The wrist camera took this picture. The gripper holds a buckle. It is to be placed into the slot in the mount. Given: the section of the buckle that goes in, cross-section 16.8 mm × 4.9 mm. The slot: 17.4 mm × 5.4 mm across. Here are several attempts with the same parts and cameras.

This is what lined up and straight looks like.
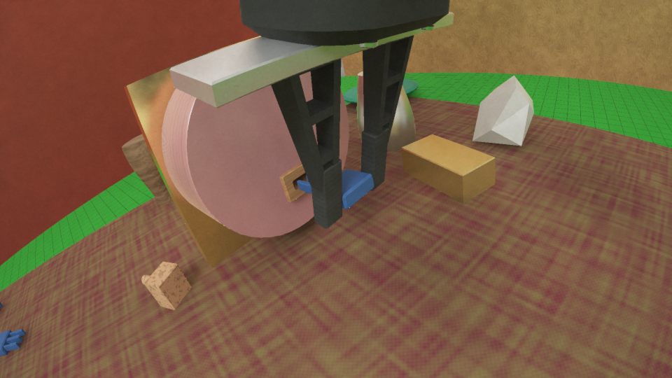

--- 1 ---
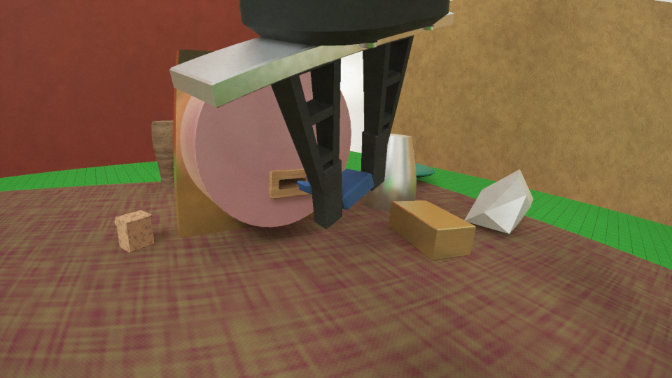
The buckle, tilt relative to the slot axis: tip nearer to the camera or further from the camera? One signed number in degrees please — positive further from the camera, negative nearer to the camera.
-7

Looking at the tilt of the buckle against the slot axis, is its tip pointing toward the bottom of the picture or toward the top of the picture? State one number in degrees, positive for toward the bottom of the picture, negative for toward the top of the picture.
4
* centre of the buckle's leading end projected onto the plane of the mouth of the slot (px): (292, 172)
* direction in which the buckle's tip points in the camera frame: [-0.72, -0.19, 0.67]
